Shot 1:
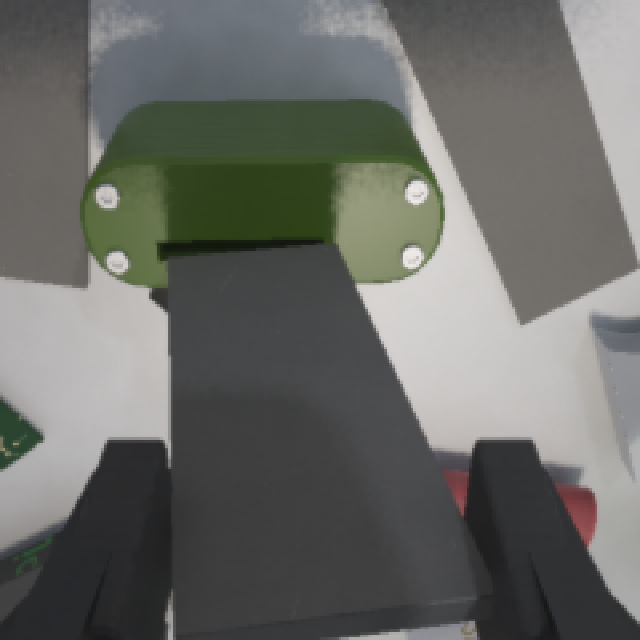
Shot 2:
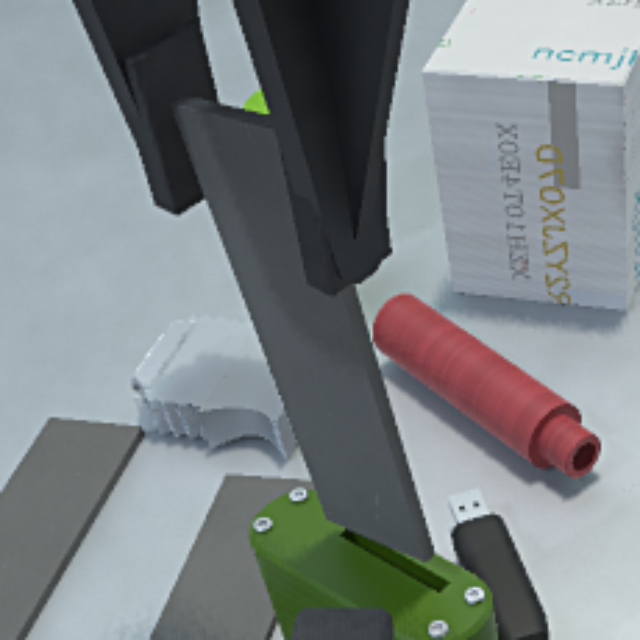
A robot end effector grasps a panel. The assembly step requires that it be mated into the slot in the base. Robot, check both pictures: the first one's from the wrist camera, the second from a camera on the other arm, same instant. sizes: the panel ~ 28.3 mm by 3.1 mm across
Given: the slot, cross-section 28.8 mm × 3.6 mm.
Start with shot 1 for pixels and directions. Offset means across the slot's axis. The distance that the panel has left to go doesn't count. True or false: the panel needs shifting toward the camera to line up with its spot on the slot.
False
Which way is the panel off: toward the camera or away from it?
Toward the camera, 0.8 mm.
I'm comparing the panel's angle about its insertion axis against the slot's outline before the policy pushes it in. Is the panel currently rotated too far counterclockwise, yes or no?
Yes.
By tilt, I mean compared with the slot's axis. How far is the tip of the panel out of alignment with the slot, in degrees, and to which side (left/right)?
6 degrees, left
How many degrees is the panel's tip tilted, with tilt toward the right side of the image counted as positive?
-6°
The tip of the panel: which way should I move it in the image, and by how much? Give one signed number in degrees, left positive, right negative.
-6°
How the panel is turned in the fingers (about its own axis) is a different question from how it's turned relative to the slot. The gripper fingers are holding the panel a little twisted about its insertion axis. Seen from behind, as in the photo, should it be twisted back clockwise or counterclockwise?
Clockwise
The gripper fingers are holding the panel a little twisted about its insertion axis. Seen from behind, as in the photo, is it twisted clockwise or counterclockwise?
Counterclockwise
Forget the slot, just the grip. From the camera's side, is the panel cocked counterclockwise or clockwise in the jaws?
counterclockwise
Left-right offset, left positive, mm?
-2.1 mm
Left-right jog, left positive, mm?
2.1 mm
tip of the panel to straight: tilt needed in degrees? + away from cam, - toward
-2°
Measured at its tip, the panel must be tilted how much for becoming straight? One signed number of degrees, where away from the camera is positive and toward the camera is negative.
-2°
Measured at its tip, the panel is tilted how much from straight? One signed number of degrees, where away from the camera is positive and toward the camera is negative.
+2°
